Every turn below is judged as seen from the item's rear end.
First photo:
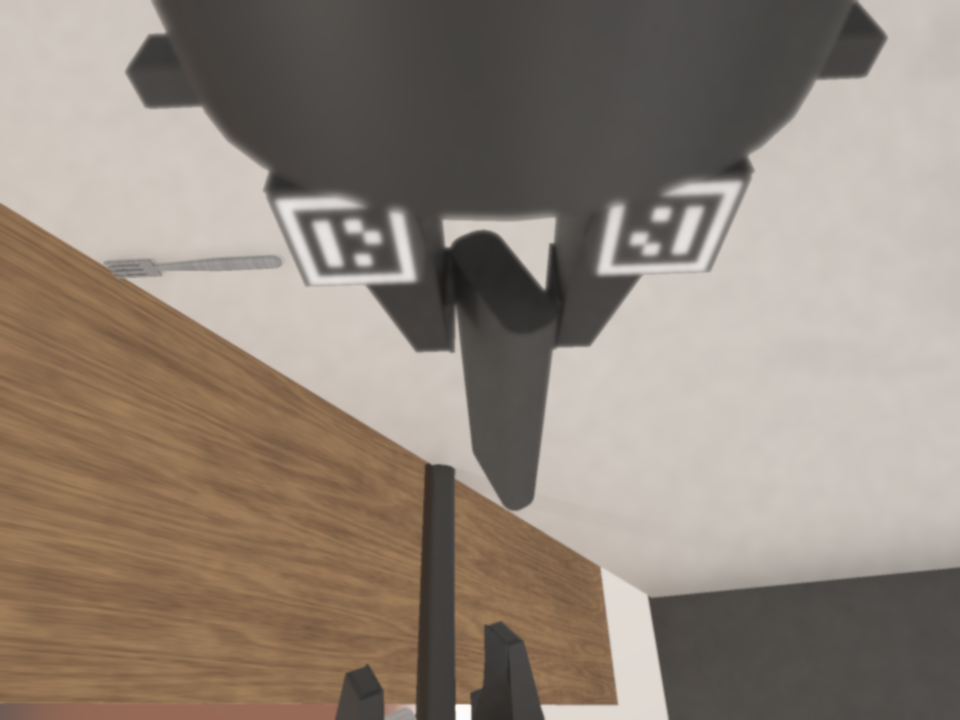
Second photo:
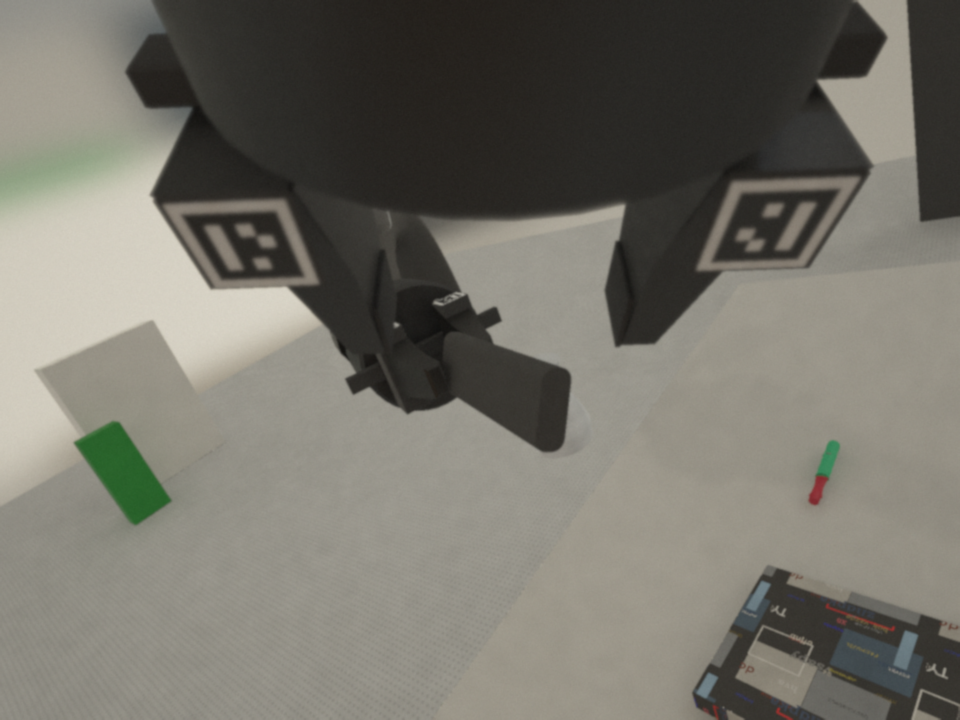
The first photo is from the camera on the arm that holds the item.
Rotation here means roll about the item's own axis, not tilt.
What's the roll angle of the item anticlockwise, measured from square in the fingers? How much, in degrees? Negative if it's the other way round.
27
